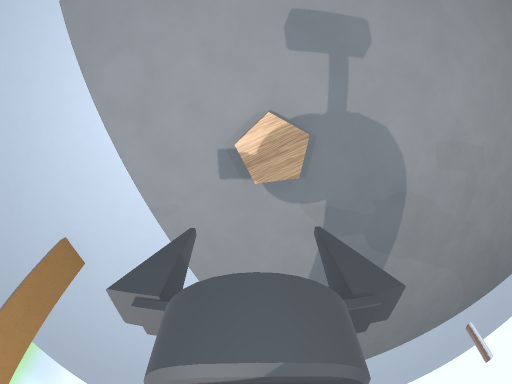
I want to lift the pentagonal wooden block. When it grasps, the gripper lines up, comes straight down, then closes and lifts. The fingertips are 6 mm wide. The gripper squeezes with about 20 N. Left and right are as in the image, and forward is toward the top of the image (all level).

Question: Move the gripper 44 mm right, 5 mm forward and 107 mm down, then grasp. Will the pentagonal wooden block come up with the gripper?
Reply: No

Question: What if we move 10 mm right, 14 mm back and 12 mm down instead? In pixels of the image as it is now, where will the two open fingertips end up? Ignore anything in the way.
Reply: (213, 237) and (321, 235)

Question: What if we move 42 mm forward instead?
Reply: (188, 173) and (321, 171)

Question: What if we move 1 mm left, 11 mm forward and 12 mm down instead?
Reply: (196, 209) and (311, 208)

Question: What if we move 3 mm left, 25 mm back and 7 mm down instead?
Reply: (198, 253) and (304, 252)

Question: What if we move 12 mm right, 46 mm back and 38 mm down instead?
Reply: (223, 250) and (311, 248)

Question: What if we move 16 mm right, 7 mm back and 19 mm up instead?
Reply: (216, 257) and (342, 253)

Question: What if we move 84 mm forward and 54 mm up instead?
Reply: (140, 112) and (370, 110)

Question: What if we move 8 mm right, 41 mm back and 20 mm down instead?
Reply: (216, 258) and (311, 256)
